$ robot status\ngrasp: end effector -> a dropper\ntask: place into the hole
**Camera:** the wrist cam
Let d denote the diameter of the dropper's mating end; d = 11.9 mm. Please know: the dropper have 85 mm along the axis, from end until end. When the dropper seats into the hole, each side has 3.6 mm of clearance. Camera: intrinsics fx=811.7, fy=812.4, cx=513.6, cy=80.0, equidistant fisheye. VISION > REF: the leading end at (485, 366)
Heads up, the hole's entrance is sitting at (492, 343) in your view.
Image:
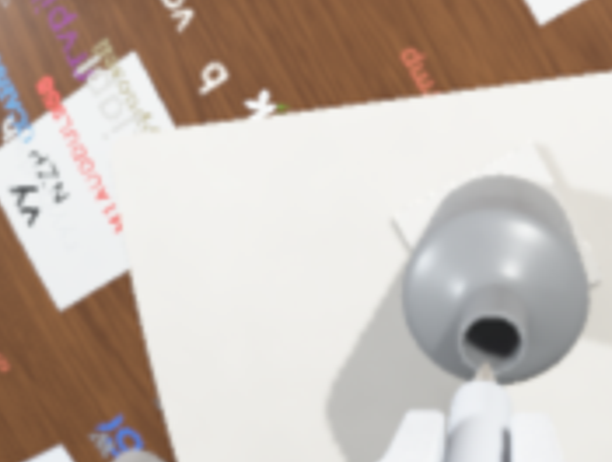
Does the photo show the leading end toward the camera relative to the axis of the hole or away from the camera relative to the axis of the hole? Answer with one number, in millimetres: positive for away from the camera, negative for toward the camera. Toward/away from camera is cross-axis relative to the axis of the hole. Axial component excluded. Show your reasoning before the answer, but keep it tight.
Leading end at (485, 366), hole at (492, 343)
Gap along the axis ≈ 11.3 mm
Pushed straight in, it lands at (486, 352)
Its miss has a component of 9.5 px away from the camera
Scale that way ≈ 2.89 px/mm
Offset = 9.5 / 2.89 = 3.3 mm
=> 3.3
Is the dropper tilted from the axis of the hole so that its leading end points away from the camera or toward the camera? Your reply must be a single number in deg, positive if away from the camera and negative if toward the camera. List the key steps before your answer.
If it were straight, the dropper would be seen about 22° from end-on
It's seen about 22° from end-on
Its back end leans 22 - 22 = 0°
=> 0
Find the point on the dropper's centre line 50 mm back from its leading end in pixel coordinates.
(479, 440)
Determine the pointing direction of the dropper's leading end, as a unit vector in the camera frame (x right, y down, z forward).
[0.00, -0.04, 1.00]
